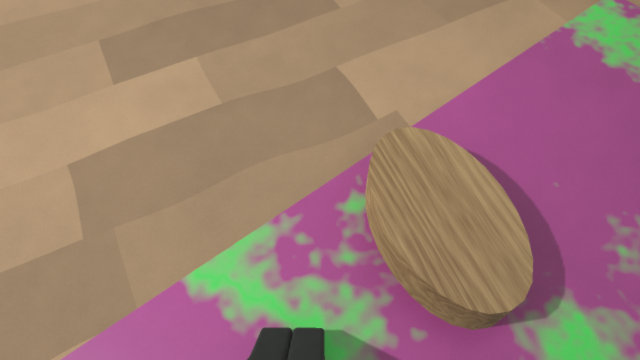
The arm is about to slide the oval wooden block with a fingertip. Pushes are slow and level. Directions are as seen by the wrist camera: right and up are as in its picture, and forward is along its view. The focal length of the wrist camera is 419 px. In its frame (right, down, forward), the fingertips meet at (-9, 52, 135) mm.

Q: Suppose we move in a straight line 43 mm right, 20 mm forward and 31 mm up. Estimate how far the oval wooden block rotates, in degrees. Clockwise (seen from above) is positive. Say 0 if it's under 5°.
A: 0

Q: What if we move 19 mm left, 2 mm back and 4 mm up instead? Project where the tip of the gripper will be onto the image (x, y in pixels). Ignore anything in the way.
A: (232, 332)
